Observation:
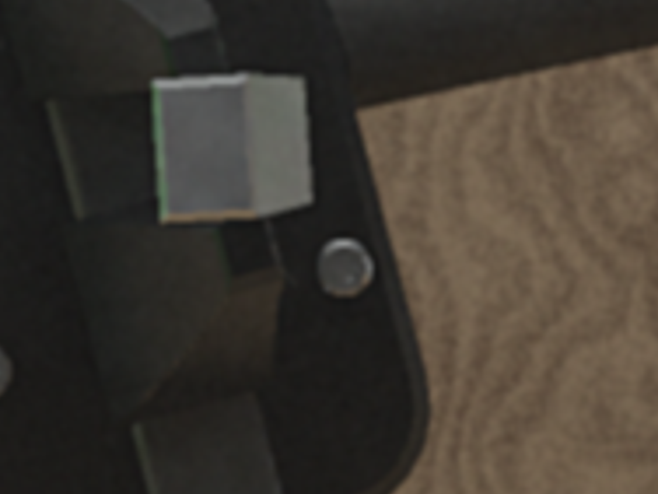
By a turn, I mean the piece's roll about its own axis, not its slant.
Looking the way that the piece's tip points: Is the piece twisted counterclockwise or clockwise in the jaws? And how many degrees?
11 deg counterclockwise

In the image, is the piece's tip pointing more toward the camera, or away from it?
Toward

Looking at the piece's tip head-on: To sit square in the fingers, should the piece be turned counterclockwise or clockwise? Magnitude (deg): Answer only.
11 deg counterclockwise
